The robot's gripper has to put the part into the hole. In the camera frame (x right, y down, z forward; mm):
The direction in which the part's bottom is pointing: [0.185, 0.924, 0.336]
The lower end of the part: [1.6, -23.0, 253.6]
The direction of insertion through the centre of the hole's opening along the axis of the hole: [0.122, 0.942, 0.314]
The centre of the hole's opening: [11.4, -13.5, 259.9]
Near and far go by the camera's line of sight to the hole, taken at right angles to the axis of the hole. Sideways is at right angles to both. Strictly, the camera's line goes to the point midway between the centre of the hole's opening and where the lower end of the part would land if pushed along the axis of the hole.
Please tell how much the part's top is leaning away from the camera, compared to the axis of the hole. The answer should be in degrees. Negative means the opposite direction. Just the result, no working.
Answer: -2
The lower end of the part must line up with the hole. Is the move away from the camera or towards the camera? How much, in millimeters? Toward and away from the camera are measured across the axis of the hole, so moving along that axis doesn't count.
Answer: Away, 3 mm
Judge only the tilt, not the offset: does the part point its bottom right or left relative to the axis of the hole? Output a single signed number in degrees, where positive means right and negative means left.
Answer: 4
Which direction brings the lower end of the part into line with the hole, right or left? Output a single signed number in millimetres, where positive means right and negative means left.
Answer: 8
